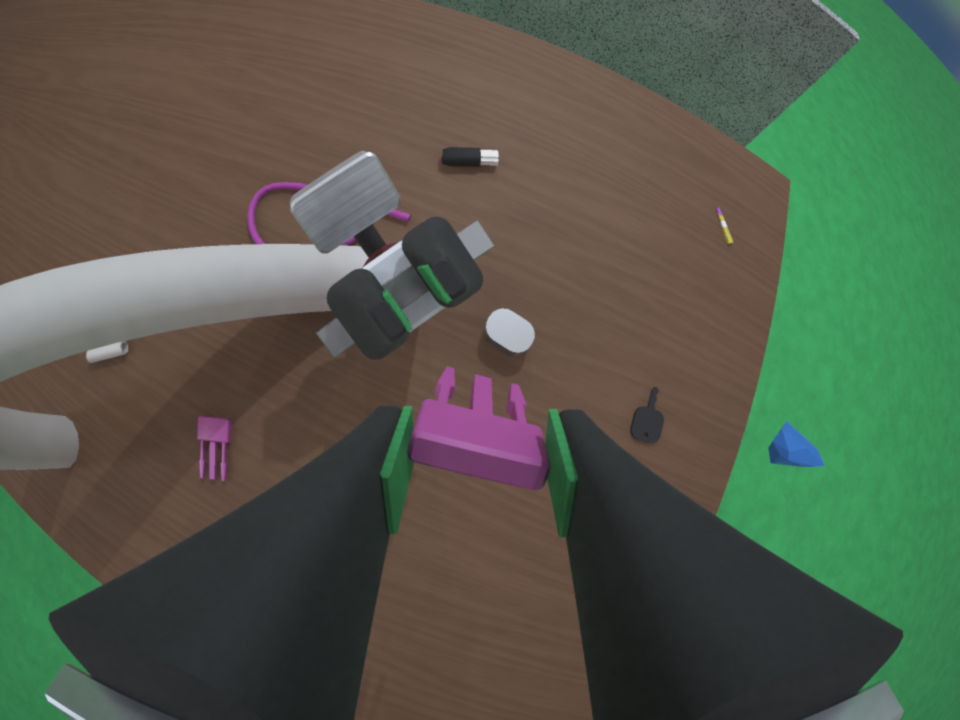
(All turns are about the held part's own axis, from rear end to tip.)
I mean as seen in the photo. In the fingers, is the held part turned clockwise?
yes
